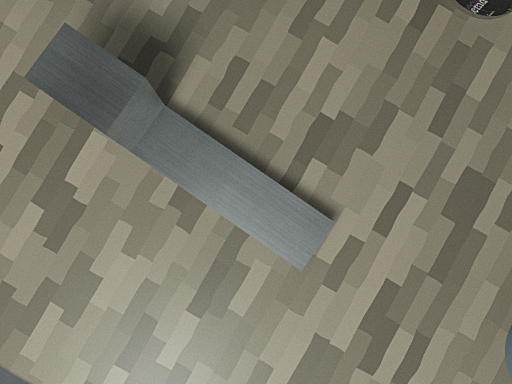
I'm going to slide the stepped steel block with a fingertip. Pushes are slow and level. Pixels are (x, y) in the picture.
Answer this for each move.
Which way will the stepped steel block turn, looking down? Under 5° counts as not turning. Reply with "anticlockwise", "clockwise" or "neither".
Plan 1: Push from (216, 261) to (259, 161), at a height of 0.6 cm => anticlockwise
